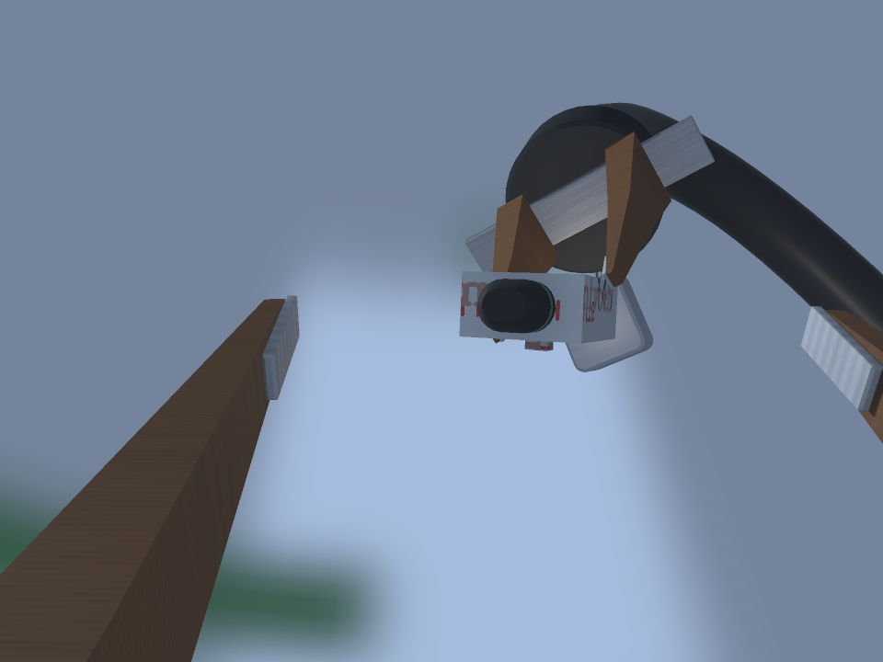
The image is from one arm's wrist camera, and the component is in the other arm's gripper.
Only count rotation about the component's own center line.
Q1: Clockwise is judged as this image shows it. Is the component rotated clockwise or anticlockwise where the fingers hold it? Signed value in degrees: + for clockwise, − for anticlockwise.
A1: 27
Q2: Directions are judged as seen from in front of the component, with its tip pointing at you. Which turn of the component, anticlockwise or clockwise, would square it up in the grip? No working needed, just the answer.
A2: anticlockwise
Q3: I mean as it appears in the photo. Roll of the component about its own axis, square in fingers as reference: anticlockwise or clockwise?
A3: clockwise
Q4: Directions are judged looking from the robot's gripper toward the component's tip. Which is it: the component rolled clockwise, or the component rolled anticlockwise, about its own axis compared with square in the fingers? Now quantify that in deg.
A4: 27° anticlockwise
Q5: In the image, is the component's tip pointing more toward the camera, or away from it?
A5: toward
